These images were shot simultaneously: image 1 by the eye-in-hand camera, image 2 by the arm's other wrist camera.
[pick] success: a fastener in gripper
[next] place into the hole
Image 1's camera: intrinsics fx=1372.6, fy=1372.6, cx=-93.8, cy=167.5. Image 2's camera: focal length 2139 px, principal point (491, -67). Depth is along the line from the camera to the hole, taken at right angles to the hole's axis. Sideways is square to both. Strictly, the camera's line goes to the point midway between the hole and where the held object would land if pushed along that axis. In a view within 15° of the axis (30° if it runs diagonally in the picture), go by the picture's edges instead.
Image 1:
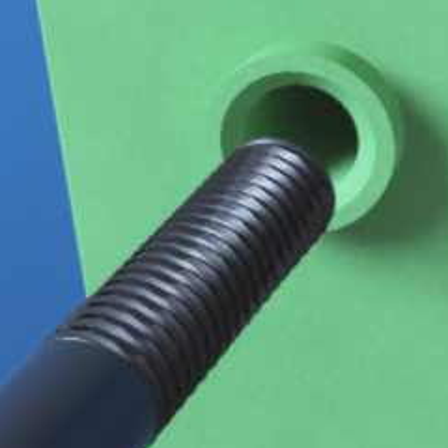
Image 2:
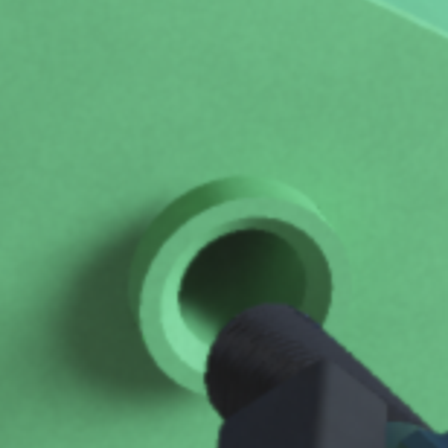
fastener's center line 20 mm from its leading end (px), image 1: (190, 288)
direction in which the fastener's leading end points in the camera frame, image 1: [0.59, -0.44, 0.68]
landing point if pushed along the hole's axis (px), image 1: (310, 149)
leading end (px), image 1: (280, 188)
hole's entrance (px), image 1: (295, 145)

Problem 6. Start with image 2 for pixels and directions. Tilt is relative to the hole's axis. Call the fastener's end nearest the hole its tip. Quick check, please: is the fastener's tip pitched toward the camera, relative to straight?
No

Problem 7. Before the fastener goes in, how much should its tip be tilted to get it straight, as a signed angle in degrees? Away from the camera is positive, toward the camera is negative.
-10.7°
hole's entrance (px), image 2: (247, 299)

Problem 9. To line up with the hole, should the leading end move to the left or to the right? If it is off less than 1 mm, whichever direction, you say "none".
right

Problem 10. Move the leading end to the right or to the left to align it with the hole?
right

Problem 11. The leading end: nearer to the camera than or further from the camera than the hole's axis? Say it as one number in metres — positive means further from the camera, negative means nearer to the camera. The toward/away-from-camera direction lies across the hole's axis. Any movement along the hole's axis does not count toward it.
0.0004
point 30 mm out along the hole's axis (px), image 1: (211, 251)
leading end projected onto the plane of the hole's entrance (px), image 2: (235, 311)
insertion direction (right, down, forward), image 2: [-0.35, -0.25, 0.90]
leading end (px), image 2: (267, 368)
